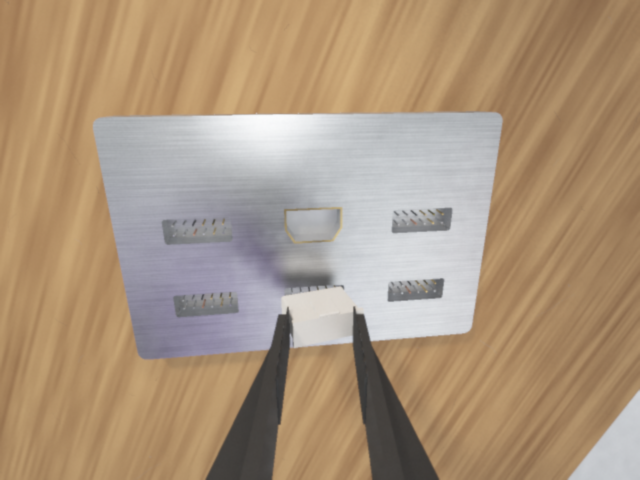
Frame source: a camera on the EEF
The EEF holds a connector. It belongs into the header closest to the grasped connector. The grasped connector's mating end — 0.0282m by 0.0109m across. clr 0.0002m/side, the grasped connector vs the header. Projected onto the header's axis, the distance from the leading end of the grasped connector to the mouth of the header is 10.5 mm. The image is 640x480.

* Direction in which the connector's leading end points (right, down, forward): [-0.33, -0.34, 0.88]
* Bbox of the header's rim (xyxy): [284, 284, 344, 309]
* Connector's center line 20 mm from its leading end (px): [327, 325]
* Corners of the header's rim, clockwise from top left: [284, 288], [344, 284], [343, 305], [285, 309]
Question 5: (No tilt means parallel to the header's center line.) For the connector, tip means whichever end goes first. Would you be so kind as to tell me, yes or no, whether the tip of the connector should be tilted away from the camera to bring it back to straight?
Yes
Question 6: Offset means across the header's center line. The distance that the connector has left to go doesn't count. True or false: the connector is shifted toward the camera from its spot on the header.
True
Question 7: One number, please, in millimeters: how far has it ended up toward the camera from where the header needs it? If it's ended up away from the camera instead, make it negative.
+4 mm
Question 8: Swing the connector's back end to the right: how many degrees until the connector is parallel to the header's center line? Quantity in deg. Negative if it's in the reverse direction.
-11
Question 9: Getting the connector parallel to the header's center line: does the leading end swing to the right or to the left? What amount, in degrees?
Right, 11°
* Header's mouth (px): [314, 297]
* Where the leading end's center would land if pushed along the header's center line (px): [309, 290]
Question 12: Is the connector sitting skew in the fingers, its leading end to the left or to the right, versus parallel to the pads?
Left
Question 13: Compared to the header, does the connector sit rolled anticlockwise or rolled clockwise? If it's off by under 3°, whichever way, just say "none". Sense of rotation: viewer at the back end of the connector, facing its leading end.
none
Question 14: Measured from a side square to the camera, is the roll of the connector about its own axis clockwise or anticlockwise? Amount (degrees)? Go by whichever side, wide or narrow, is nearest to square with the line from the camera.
Clockwise, 28°
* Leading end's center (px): [312, 301]
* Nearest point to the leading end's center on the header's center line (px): [317, 308]
